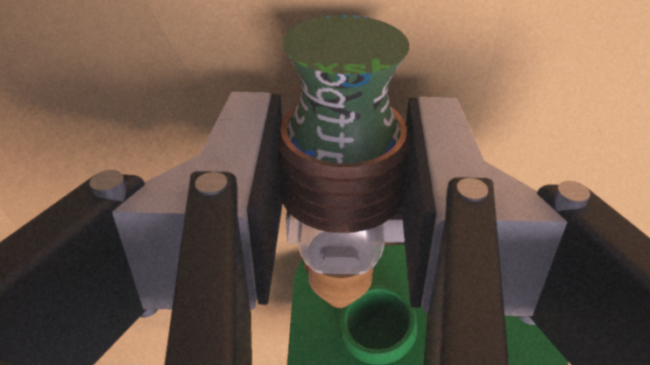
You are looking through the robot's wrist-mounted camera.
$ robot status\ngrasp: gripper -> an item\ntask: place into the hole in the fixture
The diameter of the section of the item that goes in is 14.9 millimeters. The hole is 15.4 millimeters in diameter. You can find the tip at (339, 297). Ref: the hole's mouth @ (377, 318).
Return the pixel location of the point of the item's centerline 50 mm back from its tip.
(343, 130)

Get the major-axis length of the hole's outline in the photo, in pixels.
63 px

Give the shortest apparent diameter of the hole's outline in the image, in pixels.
57 px

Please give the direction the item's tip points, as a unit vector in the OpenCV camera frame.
[-0.03, 0.79, 0.61]

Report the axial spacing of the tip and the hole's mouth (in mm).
5.8 mm

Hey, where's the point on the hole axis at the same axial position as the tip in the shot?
(375, 306)

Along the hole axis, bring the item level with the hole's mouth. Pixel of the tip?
(342, 309)

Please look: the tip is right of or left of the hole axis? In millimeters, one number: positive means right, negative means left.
-8.1

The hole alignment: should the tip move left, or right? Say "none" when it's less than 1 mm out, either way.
Right

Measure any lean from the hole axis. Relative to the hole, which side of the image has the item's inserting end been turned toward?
Left

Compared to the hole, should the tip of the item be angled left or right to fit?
Right.

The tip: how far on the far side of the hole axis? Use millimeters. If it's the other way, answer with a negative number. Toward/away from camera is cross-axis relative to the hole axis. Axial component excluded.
+4.3

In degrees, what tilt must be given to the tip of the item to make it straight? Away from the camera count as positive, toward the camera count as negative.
+5°

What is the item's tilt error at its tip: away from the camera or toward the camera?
The tip is off by 5° toward the camera.
